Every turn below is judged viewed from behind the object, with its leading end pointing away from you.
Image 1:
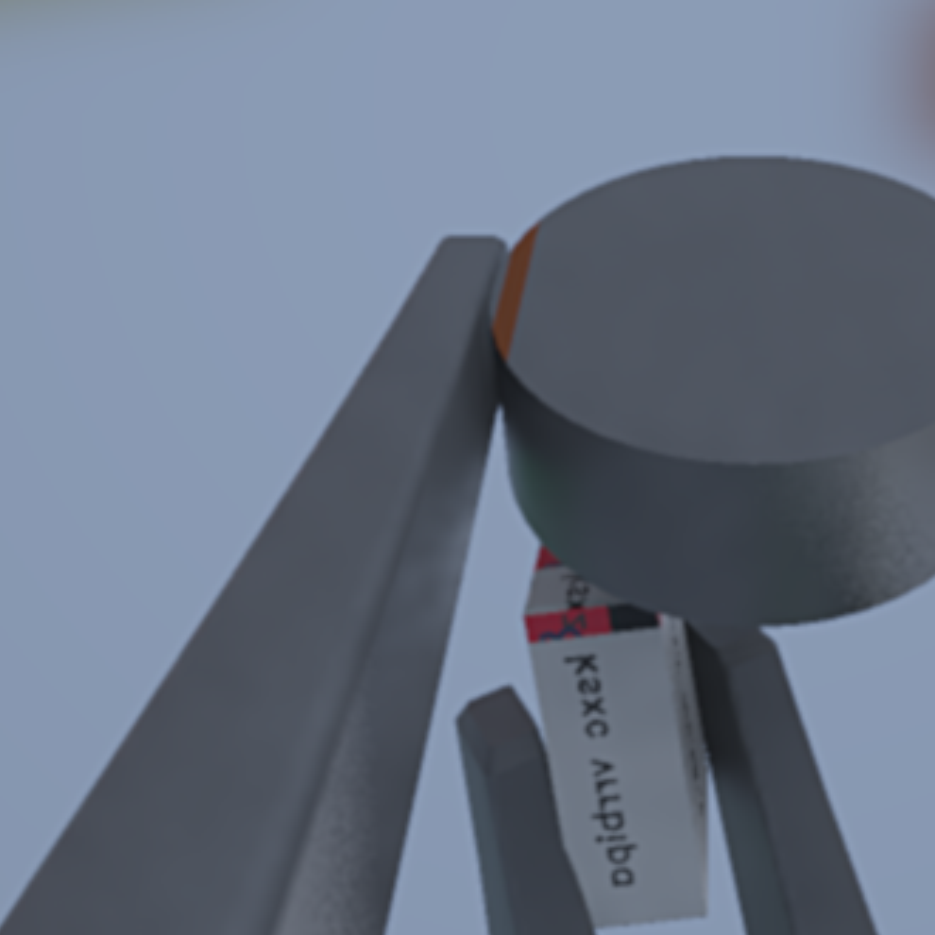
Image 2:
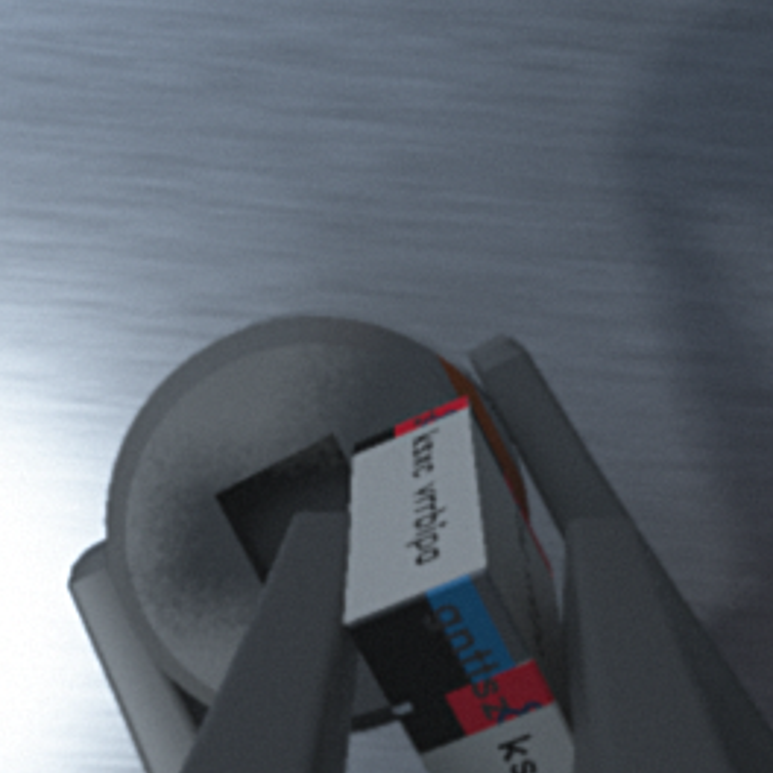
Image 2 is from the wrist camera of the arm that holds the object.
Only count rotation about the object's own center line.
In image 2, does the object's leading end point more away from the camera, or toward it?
away
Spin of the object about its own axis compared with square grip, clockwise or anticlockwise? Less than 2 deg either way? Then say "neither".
anticlockwise
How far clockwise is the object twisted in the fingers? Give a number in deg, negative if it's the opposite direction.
-25
